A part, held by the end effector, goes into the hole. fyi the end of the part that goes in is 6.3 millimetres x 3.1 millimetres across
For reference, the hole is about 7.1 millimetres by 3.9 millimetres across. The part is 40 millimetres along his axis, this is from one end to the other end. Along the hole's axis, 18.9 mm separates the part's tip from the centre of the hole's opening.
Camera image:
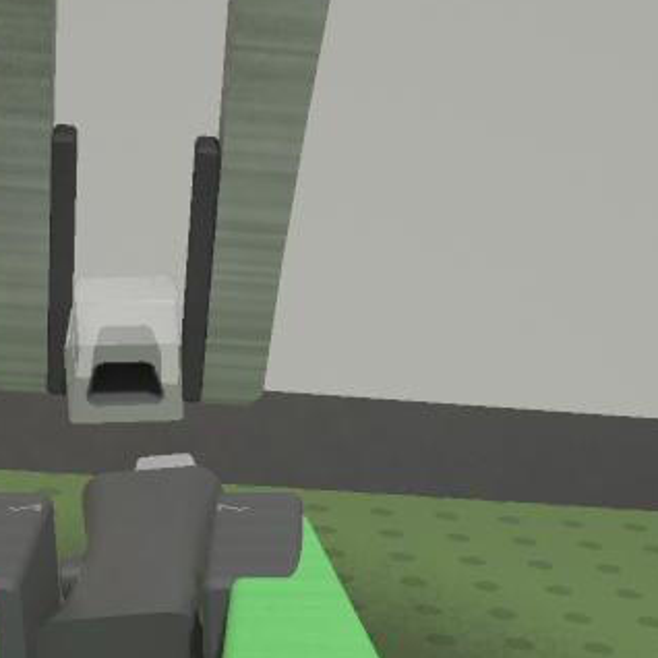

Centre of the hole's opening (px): (124, 383)
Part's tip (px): (166, 471)
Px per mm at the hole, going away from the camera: 9.7
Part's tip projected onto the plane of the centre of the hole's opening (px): (164, 395)
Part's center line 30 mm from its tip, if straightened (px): (170, 638)

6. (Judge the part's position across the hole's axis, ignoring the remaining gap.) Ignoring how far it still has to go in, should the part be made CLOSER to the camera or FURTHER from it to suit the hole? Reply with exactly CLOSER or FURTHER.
CLOSER

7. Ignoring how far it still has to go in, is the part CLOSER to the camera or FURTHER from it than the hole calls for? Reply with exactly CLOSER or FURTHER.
FURTHER

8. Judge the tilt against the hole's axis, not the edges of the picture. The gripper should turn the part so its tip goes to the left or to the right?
So the tip goes to the left.

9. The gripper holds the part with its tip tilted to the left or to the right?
The tip is tilted to the right.

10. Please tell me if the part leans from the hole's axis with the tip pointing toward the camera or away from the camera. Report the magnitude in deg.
Away, 3°

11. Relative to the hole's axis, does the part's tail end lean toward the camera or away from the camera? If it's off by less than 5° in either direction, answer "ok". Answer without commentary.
ok

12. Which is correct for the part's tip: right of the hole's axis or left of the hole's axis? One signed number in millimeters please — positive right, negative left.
3.9

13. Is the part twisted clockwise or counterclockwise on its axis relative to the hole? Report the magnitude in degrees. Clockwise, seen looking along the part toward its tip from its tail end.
Counterclockwise, 5°
